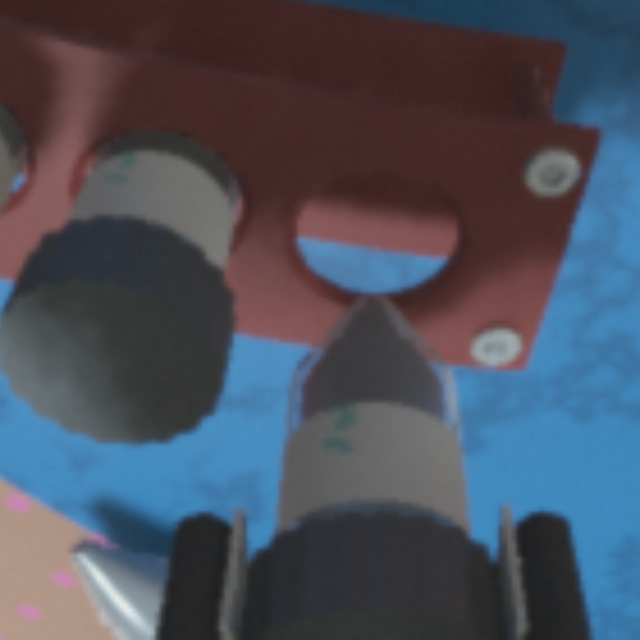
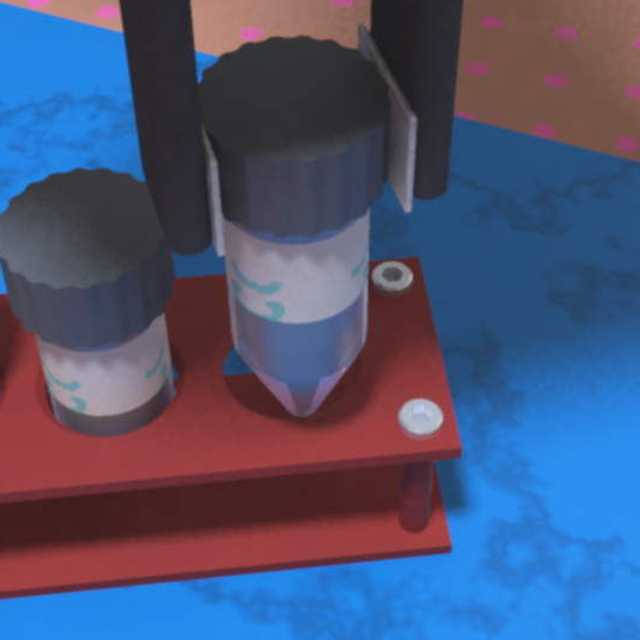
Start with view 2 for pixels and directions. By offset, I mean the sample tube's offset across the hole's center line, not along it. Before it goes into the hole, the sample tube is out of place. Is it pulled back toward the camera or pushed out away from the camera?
Pulled back

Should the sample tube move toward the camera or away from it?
away

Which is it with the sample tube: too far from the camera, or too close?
Too close to the camera, 10 mm.

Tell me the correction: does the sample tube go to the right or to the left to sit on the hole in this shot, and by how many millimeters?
To the left, 2 millimeters
